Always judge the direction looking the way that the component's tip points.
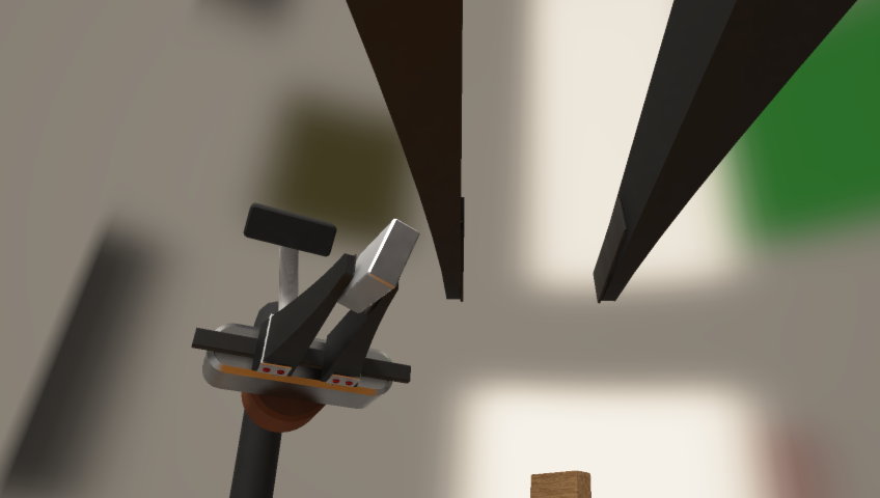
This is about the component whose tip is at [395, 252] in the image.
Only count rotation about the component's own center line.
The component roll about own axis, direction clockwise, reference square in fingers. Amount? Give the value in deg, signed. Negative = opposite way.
-16

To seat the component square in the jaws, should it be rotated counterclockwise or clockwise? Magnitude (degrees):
Clockwise, 16°
